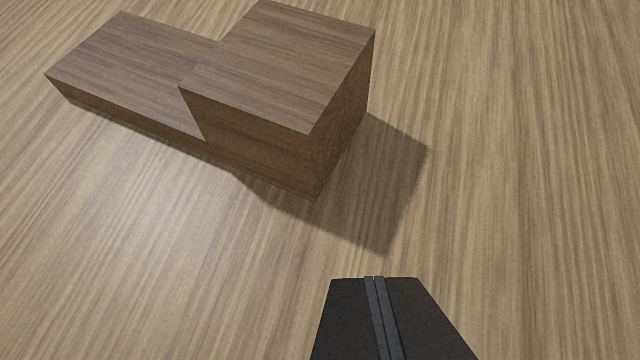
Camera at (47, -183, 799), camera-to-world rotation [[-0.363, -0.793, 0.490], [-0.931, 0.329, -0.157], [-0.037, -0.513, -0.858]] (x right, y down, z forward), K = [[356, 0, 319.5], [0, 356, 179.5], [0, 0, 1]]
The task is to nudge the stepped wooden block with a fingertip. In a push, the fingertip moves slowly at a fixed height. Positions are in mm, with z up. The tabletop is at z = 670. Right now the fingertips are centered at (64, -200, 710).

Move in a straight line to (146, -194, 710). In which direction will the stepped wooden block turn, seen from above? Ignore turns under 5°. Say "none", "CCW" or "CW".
CCW

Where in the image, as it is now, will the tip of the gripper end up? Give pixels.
(256, 77)

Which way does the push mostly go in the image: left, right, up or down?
up

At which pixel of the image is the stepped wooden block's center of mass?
(235, 90)

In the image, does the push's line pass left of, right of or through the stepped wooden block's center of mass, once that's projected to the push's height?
Right of it

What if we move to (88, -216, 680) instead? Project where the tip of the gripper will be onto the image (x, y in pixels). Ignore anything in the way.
(378, 230)

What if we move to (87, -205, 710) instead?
(354, 205)

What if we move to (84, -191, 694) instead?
(313, 254)

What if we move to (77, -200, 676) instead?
(347, 278)

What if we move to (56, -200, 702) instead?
(383, 326)
